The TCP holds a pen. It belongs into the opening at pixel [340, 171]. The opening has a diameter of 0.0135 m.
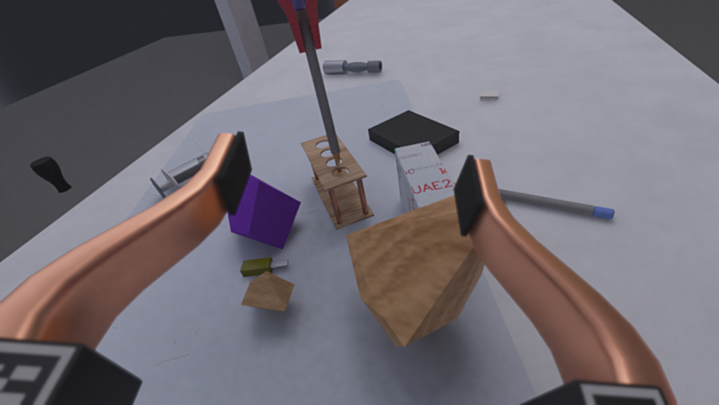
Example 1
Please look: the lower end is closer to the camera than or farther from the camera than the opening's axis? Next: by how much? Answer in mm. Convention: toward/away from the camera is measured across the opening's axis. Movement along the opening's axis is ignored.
8.9 mm farther
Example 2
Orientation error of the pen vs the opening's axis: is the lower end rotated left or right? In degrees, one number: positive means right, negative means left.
0
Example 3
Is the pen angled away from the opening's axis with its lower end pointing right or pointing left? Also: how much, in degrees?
0°
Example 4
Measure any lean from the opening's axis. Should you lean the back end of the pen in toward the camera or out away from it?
toward
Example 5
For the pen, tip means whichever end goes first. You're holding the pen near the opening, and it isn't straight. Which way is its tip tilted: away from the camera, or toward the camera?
toward
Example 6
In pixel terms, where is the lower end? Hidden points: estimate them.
[339, 165]
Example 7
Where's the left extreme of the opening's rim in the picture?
[332, 173]
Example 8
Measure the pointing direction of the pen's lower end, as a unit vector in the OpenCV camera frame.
[0.20, 0.89, 0.41]
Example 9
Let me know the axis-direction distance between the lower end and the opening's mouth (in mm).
0.2
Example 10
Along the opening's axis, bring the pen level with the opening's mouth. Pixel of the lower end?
[339, 166]
